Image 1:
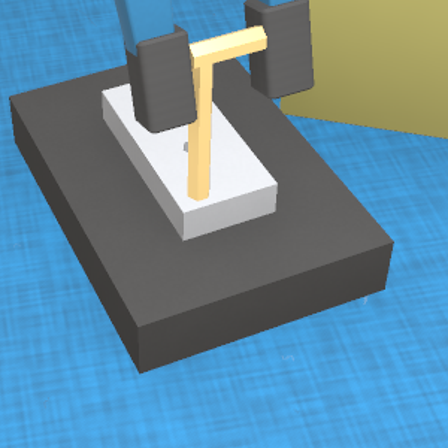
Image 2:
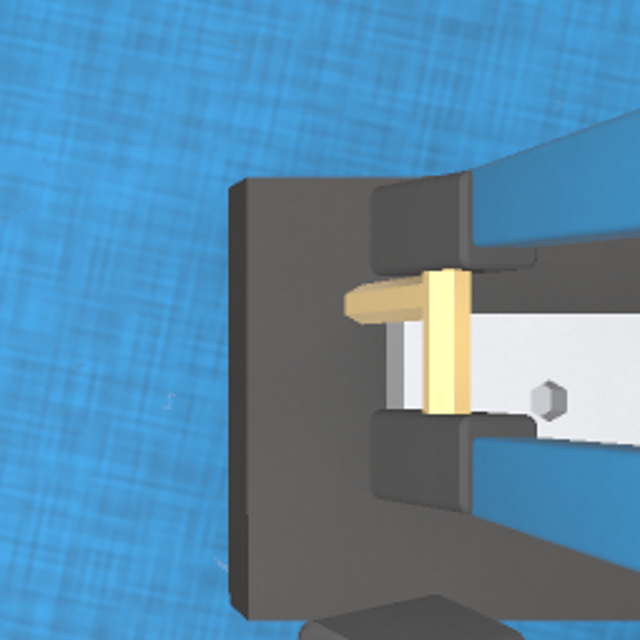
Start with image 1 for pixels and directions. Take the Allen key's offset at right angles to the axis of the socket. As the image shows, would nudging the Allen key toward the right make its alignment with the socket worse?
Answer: Yes
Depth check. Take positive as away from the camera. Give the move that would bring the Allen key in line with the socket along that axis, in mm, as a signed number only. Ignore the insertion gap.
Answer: +26.6
